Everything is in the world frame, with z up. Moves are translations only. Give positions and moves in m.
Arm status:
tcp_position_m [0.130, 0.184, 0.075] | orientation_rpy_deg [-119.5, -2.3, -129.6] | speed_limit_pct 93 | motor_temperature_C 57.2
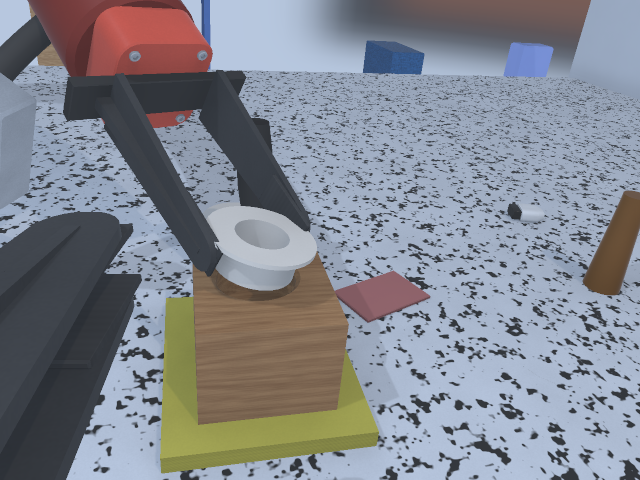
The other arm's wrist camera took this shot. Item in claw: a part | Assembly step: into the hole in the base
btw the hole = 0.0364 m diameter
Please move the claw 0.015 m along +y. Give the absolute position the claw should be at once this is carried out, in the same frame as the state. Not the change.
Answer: [0.130, 0.199, 0.075]

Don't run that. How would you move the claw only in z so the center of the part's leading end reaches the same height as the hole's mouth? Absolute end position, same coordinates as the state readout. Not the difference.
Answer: [0.130, 0.184, 0.065]
